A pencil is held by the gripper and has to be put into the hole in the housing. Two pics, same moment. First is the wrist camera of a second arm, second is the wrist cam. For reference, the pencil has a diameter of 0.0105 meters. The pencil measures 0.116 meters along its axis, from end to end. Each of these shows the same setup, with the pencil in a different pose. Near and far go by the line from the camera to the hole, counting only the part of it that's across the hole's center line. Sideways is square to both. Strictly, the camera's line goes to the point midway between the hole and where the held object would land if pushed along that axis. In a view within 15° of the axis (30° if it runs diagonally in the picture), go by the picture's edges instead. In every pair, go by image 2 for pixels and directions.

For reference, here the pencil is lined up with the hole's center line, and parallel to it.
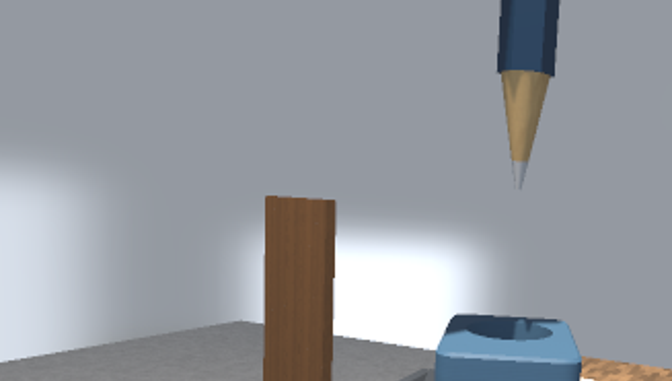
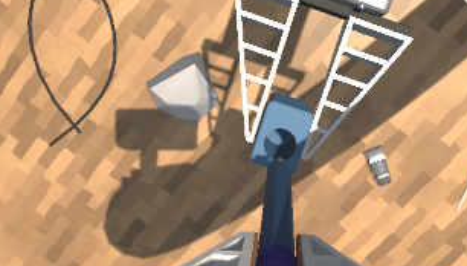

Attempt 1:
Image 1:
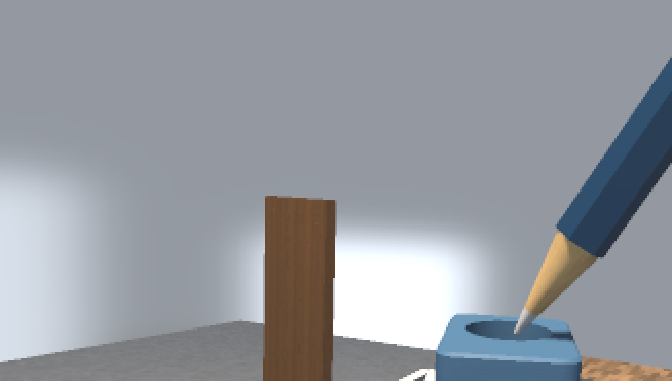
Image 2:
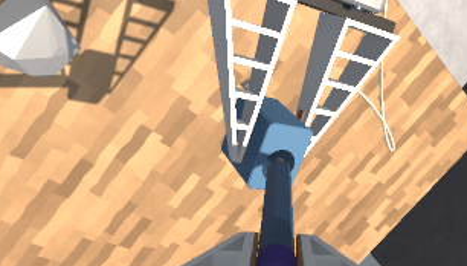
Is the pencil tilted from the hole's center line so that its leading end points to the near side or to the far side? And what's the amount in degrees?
far side, 29°
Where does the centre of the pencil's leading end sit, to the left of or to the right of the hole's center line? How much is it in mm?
right, 3 mm
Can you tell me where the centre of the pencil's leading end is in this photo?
(279, 158)
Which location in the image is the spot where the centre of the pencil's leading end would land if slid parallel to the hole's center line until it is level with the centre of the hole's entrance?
(279, 157)
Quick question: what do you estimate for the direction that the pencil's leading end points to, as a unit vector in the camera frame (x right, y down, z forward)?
[0.01, -0.31, 0.95]
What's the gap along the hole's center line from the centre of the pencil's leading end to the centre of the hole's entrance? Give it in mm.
0 mm

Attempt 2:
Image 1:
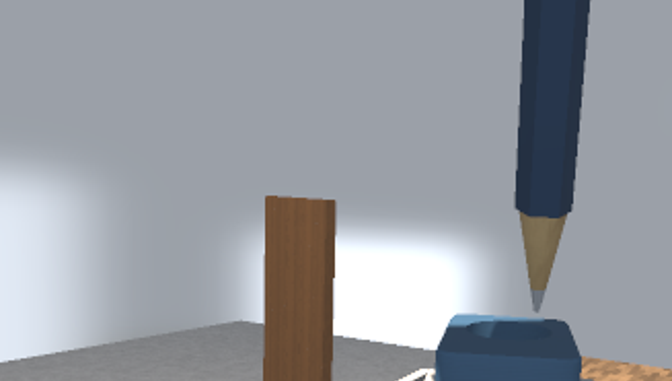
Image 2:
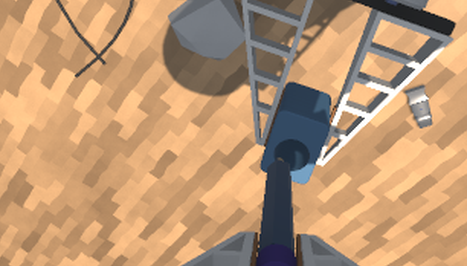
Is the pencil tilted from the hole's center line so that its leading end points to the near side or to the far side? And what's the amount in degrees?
far side, 15°
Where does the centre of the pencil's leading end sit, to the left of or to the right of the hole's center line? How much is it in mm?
left, 5 mm
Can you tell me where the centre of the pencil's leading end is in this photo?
(279, 158)
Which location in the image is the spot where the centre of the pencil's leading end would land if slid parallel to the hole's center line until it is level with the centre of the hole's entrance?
(280, 154)
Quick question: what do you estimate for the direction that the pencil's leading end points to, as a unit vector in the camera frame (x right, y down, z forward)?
[0.01, -0.31, 0.95]
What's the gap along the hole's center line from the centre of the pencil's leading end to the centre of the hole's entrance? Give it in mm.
4 mm

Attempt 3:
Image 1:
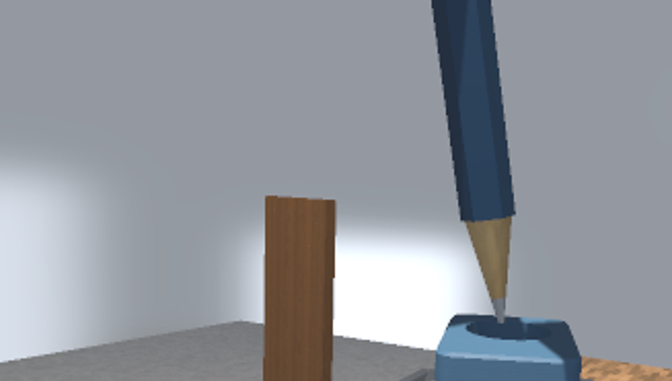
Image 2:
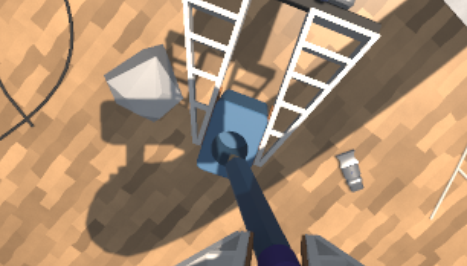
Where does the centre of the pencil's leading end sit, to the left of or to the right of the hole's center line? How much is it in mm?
right, 2 mm
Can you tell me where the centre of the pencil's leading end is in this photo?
(231, 154)
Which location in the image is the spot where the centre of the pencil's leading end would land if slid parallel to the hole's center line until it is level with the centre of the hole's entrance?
(231, 154)
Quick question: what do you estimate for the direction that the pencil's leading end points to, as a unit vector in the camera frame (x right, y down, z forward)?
[-0.20, -0.32, 0.93]
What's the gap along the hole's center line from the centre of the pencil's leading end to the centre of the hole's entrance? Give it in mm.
1 mm

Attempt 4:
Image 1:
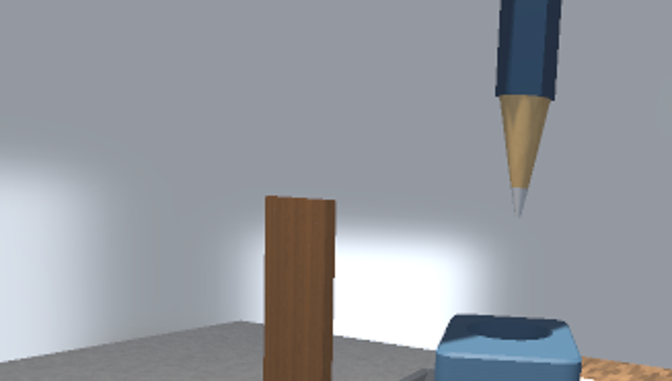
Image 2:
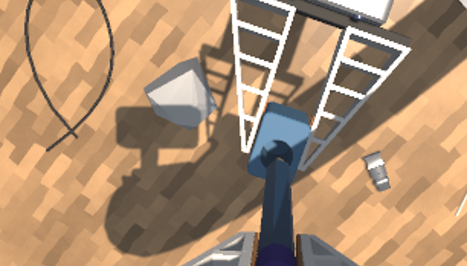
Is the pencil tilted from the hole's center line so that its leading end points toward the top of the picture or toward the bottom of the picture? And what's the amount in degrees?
0°
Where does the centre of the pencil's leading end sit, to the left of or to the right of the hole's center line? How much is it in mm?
right, 1 mm
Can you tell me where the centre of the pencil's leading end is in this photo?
(278, 158)
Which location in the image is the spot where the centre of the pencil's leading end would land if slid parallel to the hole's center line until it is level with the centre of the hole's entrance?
(279, 146)
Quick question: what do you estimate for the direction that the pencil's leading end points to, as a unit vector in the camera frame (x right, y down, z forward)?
[0.01, -0.31, 0.95]
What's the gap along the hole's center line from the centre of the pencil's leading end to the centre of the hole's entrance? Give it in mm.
22 mm

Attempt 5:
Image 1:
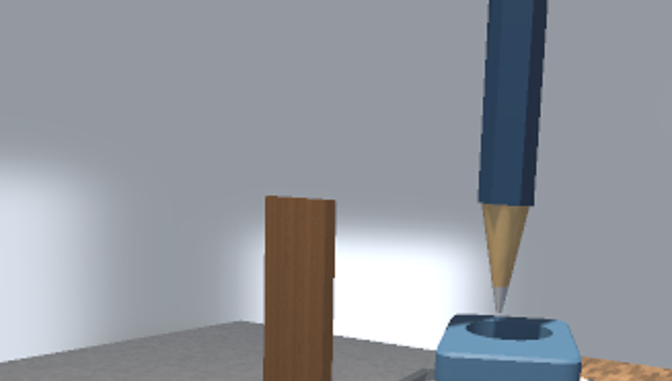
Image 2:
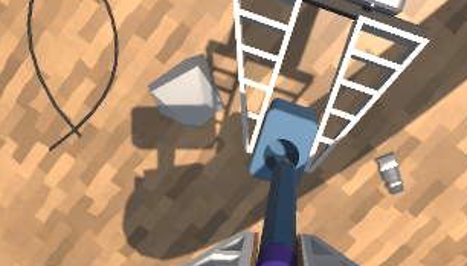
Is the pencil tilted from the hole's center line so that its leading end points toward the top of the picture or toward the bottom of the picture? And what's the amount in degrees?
0°
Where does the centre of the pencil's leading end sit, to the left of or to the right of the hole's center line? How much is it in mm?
right, 2 mm
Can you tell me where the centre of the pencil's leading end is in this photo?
(285, 158)
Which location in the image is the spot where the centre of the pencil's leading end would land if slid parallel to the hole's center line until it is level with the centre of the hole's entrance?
(286, 157)
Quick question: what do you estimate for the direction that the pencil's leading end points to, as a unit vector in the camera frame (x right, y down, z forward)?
[0.04, -0.30, 0.95]
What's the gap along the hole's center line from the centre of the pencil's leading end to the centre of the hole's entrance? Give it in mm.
3 mm
